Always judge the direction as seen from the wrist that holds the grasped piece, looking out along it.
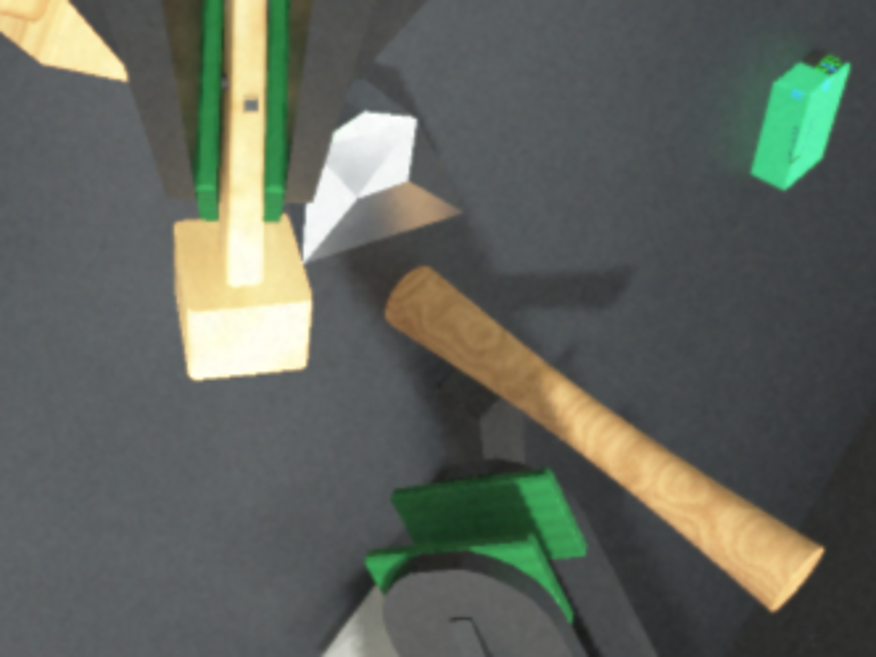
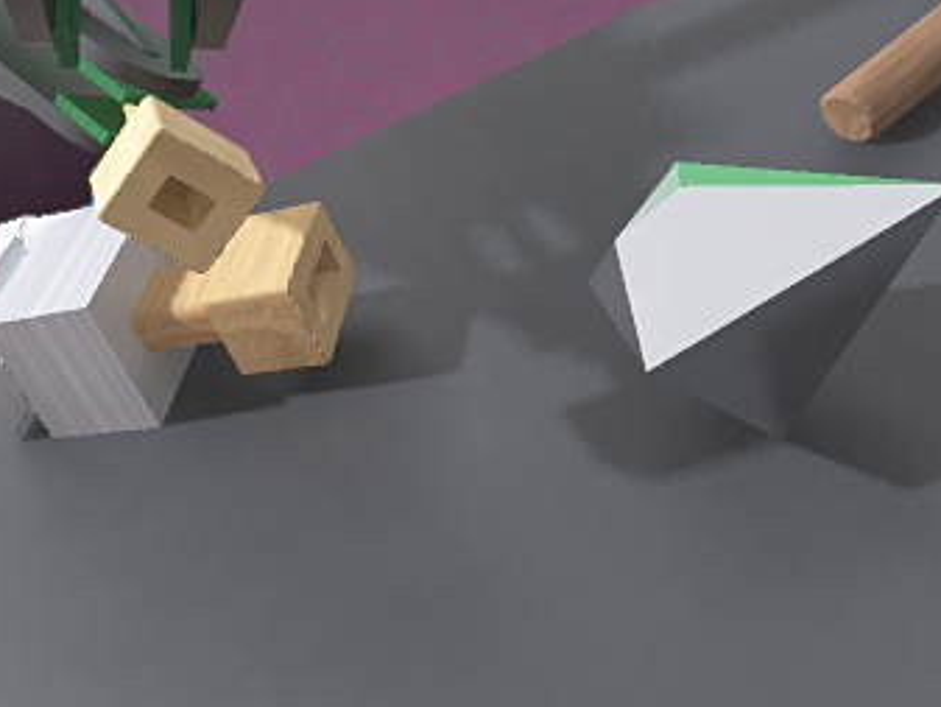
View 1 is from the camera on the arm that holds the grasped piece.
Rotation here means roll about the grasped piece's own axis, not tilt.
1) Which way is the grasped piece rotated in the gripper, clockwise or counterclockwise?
counterclockwise
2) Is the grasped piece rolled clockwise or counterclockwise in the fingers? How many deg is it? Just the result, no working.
counterclockwise, 10.3 deg
